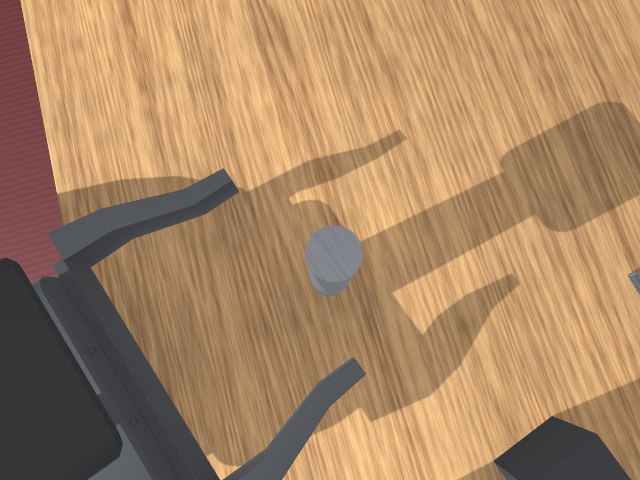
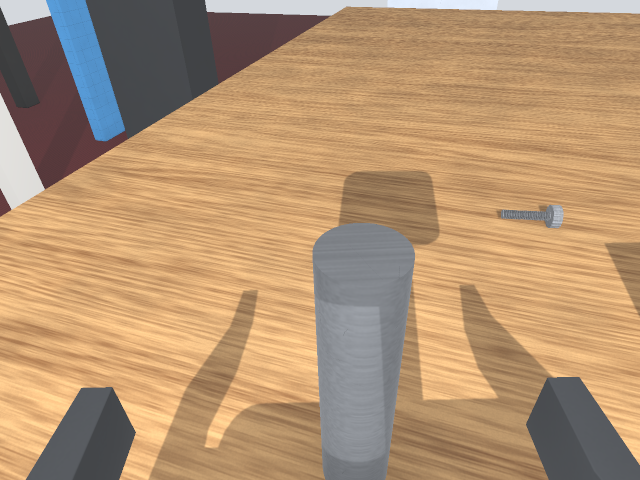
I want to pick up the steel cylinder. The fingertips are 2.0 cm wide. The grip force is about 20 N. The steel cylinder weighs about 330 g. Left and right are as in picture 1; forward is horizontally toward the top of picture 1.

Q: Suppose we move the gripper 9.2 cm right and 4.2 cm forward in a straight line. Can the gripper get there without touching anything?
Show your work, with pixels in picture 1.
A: Path of the gripper's tip: (293, 269) to (479, 184)
Height above the table: 6.3 cm to 6.3 cm
After 9.1 cm, the body of the gripper hits the steel cylinder at (313, 280).
Answer: No
